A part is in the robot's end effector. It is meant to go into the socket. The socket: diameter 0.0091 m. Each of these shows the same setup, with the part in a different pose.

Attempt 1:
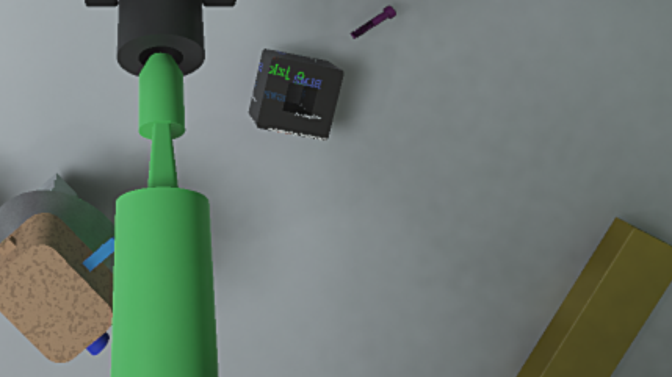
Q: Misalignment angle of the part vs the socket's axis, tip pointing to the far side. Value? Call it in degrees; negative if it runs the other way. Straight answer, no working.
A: 0
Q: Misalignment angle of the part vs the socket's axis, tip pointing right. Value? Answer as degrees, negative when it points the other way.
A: 0
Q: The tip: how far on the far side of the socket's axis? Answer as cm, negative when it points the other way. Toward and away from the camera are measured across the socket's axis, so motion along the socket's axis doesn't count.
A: 0.00

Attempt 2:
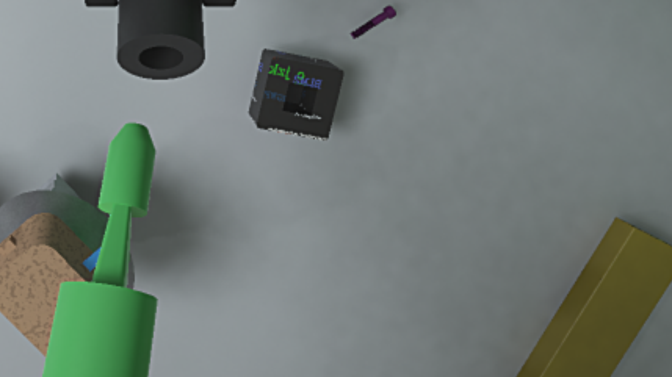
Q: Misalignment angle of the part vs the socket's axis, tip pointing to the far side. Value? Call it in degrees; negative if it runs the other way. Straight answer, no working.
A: -3
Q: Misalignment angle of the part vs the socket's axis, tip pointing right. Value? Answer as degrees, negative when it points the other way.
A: 8
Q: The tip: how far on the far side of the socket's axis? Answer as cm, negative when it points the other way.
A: 0.17

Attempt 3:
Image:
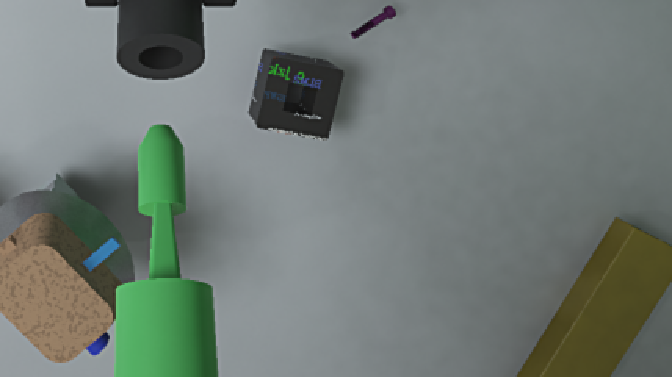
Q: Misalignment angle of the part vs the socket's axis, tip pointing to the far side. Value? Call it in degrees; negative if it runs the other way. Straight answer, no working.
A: 0
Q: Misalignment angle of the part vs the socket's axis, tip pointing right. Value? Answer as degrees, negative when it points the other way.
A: -1
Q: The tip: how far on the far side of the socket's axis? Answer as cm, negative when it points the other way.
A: 0.47

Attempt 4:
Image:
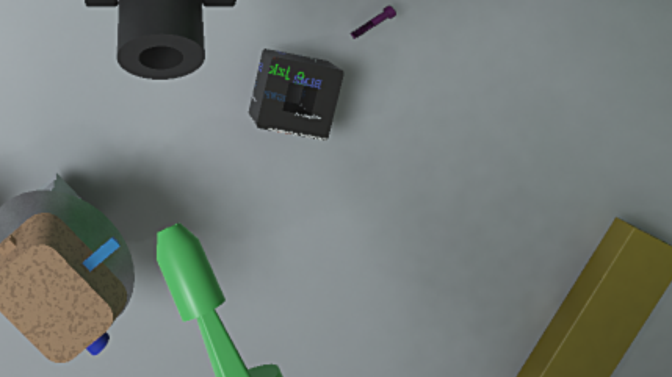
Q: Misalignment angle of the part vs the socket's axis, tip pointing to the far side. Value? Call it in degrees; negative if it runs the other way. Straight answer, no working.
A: -18
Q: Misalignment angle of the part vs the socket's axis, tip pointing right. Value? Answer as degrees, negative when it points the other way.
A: -24
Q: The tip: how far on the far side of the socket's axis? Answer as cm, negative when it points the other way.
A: 1.24

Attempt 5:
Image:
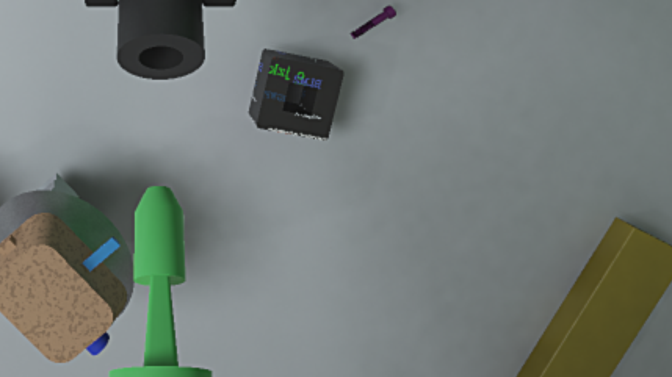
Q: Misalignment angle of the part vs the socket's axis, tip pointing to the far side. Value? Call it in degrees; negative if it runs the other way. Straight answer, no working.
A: 0
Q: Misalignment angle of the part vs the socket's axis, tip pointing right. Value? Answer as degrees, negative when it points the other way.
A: 0
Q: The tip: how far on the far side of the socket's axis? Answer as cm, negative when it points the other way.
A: 0.46

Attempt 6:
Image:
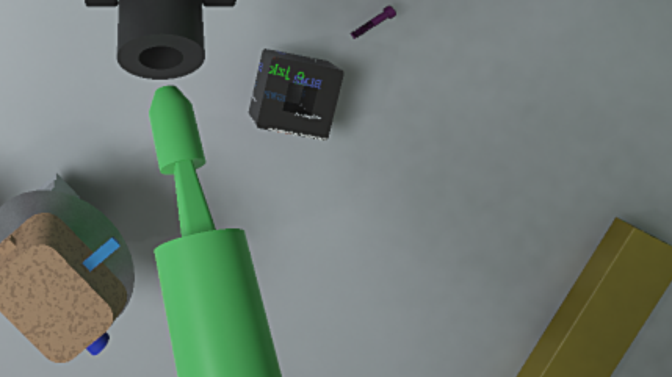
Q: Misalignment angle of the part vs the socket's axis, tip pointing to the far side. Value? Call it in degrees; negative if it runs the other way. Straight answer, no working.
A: -5
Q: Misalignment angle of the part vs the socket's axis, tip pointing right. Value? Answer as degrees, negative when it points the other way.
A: -11
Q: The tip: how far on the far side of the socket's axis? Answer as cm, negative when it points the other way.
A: 0.26

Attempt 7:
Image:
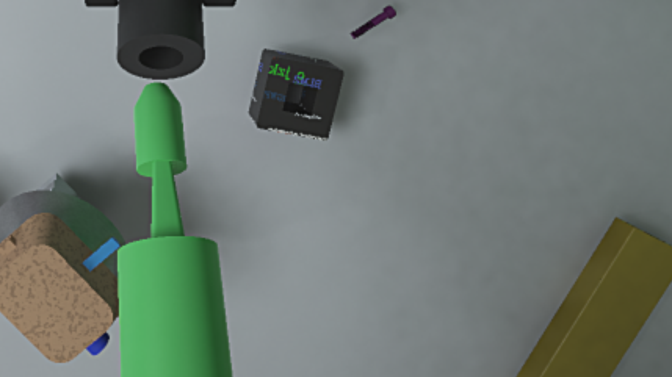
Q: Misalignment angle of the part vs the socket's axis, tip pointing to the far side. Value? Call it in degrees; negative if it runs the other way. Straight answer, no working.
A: -1
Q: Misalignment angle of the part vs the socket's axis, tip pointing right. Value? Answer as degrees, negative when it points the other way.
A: -3
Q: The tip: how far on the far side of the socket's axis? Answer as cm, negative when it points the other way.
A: -0.41

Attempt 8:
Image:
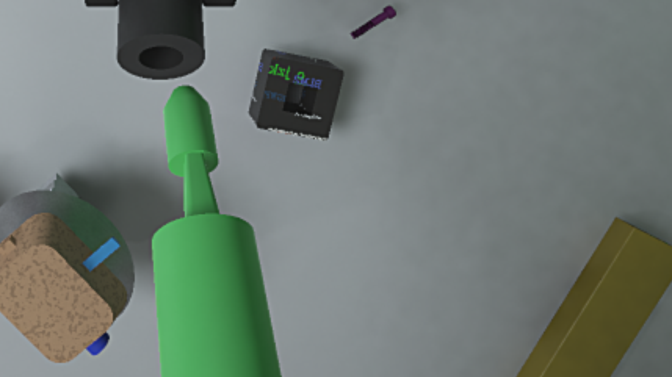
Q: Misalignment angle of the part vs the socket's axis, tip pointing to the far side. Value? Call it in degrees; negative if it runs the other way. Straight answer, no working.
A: 10
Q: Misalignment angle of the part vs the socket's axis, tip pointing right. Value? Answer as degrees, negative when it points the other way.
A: -4
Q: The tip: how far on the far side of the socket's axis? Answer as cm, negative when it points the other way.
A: -0.12
